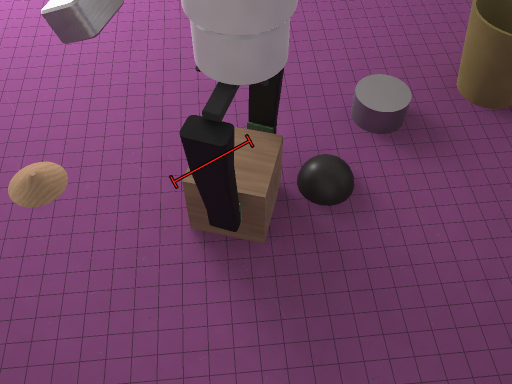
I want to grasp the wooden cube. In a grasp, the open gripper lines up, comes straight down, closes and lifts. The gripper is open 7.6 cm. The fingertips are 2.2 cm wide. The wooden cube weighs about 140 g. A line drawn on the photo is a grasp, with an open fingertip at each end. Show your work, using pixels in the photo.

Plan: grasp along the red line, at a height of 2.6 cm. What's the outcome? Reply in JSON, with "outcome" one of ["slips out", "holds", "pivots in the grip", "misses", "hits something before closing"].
Open fingertips: (173, 181) and (249, 140)
Way in: clear.
The fingers overlap it by 3.6 cm from their tips.
They meet a corner or a slope.
That's too steep for friction to hold.
Answer: {"outcome": "slips out"}
